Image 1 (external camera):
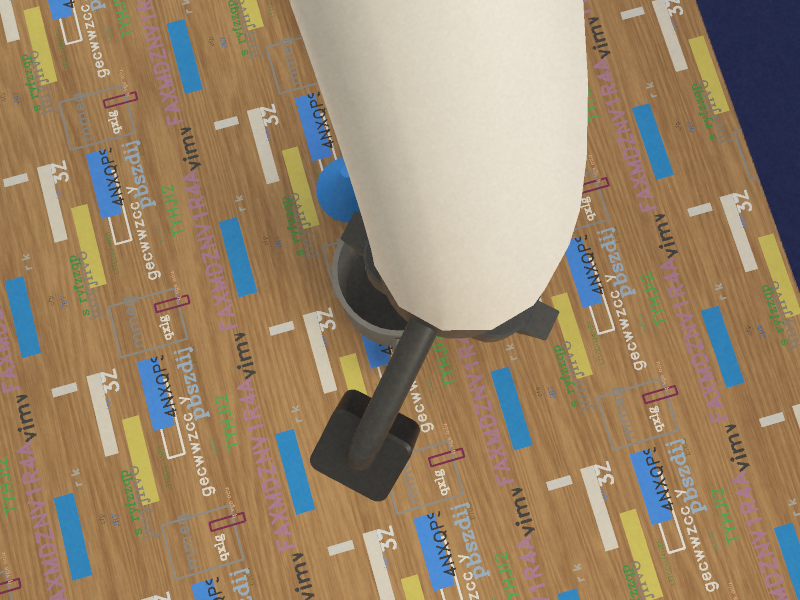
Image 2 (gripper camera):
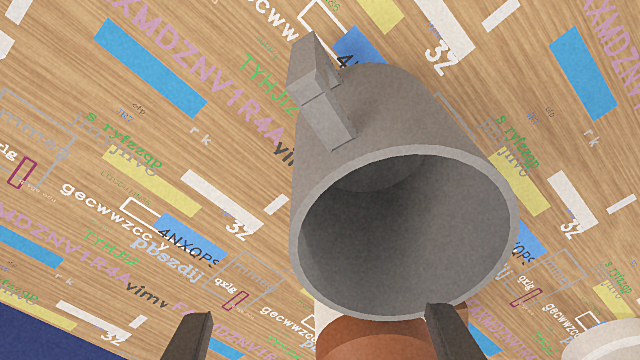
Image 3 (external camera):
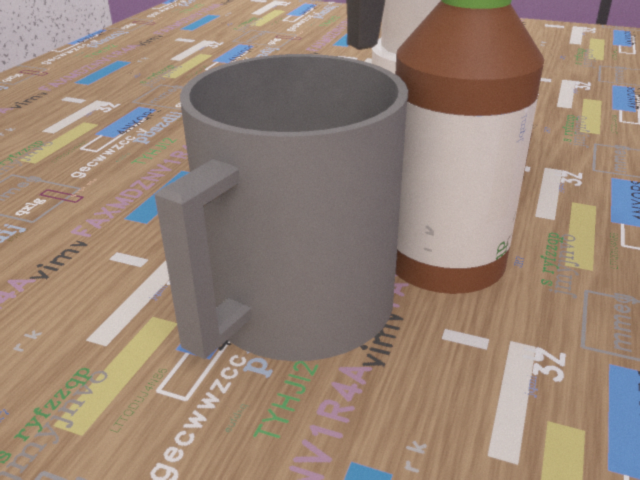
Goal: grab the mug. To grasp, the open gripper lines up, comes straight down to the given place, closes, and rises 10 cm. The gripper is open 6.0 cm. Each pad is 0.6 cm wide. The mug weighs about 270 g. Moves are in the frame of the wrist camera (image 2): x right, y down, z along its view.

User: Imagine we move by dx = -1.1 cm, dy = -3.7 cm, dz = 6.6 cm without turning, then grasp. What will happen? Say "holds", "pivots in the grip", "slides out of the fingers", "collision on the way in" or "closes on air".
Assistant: holds

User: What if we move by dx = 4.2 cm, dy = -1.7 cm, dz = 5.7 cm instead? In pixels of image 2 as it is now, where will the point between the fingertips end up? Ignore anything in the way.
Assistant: (414, 226)

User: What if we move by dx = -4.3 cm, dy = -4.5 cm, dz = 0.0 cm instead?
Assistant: (168, 154)

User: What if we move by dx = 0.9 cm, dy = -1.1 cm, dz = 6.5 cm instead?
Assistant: (339, 238)

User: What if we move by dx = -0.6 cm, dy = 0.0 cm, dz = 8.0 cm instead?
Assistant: (306, 255)

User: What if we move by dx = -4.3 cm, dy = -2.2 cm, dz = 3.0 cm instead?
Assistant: (200, 224)

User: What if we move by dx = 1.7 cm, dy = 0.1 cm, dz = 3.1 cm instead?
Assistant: (365, 284)

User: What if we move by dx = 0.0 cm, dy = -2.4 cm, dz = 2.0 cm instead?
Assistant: (319, 219)
